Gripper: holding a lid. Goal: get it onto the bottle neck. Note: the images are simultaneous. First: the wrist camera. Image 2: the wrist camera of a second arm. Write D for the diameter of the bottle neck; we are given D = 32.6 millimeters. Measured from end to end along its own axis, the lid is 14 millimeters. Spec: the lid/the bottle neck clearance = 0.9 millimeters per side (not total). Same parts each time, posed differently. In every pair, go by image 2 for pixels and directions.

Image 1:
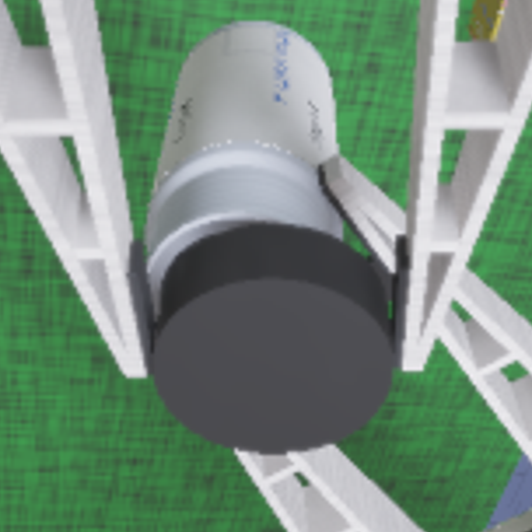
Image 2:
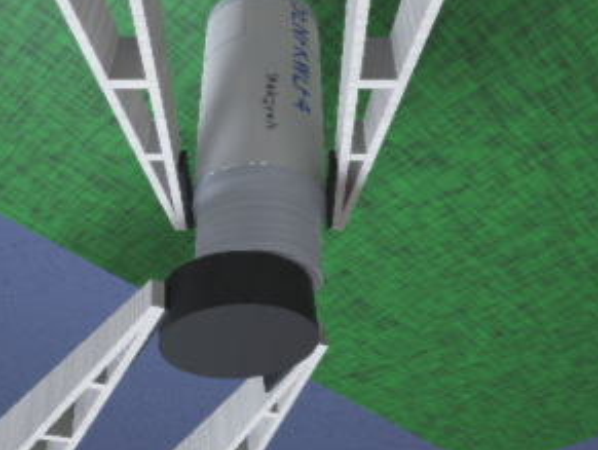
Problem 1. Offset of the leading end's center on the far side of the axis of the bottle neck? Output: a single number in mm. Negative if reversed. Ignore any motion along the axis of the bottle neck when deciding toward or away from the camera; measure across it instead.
-3
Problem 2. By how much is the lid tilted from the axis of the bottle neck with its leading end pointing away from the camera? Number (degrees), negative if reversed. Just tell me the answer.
7
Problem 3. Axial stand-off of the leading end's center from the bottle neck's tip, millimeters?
4 mm

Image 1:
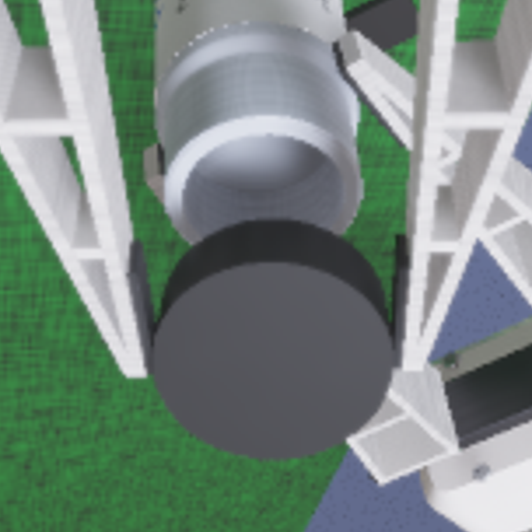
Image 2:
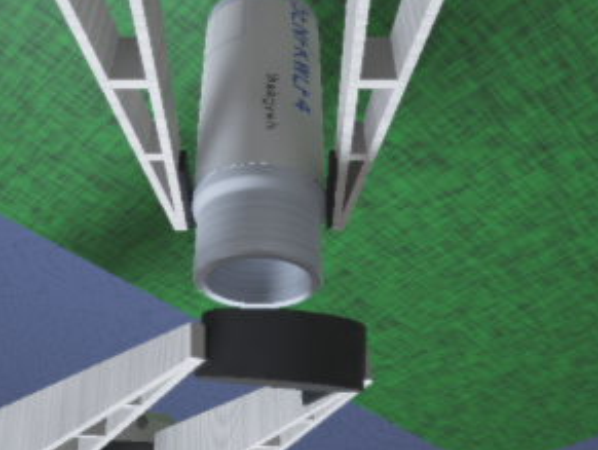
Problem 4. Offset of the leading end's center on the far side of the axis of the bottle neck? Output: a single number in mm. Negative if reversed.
-11
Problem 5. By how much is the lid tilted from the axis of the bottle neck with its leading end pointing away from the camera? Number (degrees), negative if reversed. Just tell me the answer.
-14
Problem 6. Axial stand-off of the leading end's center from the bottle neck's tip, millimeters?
15 mm

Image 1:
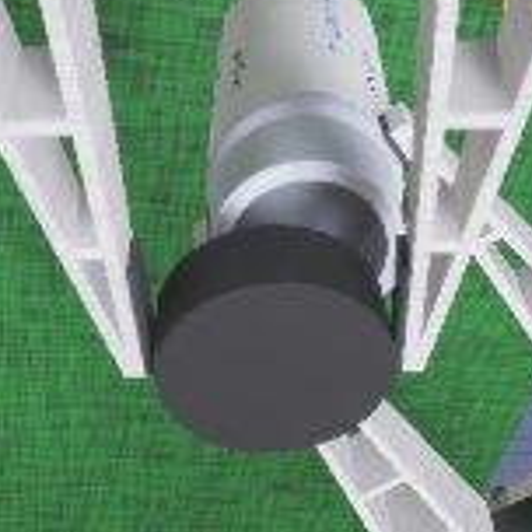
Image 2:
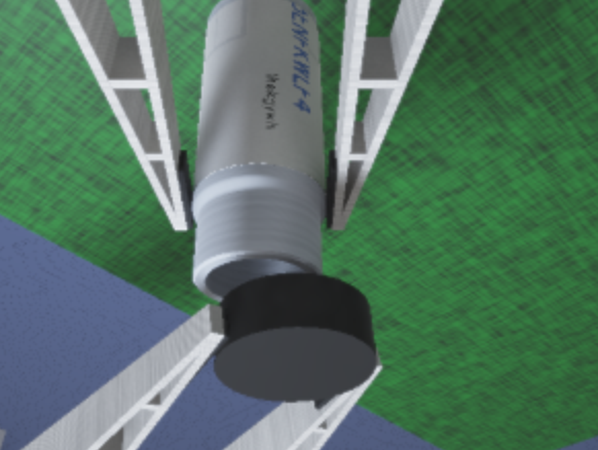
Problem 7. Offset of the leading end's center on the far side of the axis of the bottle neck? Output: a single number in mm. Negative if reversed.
-2
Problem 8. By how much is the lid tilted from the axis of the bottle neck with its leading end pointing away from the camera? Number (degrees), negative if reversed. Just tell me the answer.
8
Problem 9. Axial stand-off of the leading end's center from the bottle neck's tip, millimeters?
9 mm

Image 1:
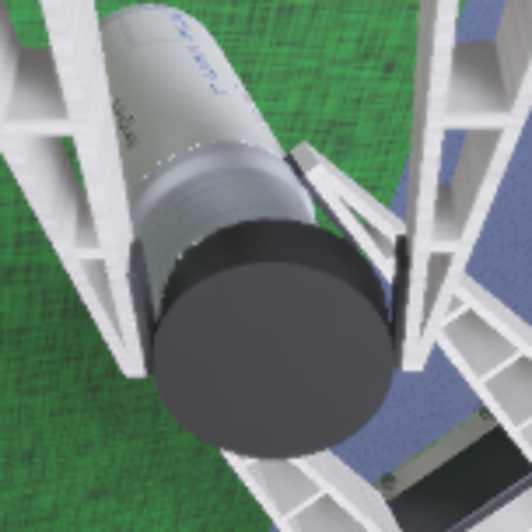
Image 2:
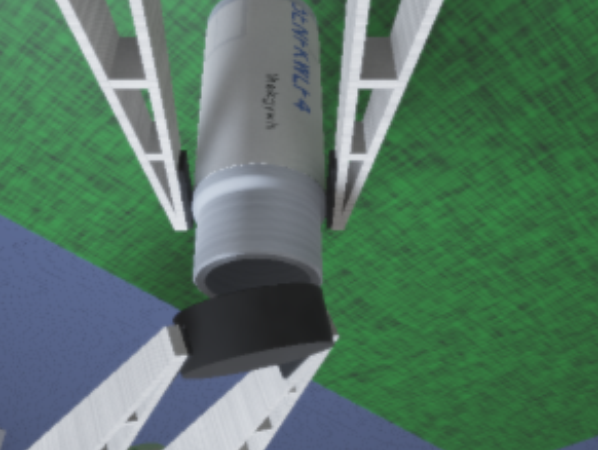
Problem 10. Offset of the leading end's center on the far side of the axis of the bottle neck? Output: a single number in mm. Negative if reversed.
0
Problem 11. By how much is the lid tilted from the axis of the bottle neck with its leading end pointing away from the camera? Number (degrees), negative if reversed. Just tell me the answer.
-12
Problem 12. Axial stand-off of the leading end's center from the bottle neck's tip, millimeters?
6 mm

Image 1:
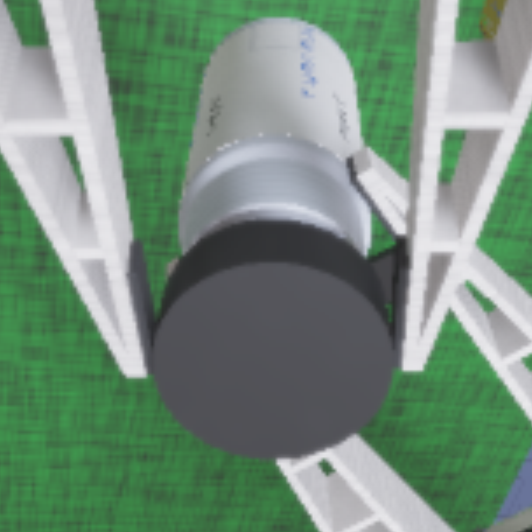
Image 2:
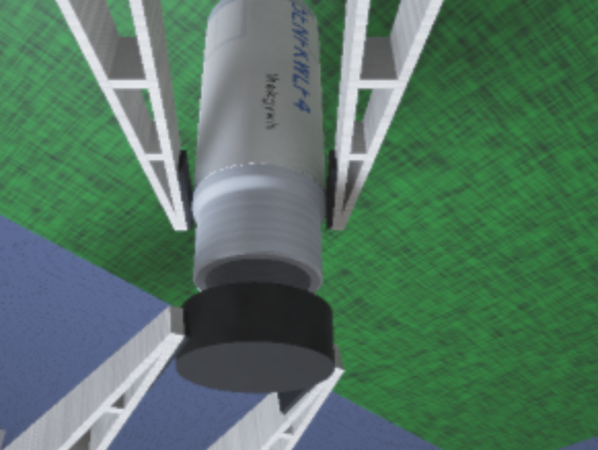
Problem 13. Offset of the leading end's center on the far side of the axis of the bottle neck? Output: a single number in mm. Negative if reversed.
0
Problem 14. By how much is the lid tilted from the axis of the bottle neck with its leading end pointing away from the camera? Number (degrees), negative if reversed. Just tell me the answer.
0
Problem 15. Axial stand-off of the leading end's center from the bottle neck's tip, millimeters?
9 mm
